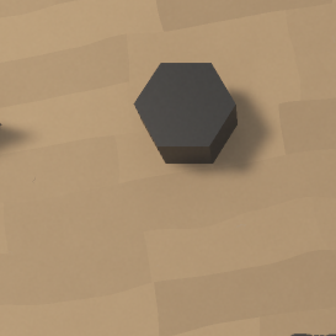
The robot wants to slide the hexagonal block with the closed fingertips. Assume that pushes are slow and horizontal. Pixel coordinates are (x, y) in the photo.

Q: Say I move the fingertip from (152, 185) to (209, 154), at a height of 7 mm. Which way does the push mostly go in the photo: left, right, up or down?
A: right

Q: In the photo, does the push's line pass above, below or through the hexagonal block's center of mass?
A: Below it

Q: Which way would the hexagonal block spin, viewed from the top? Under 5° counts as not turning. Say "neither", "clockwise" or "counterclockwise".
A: counterclockwise
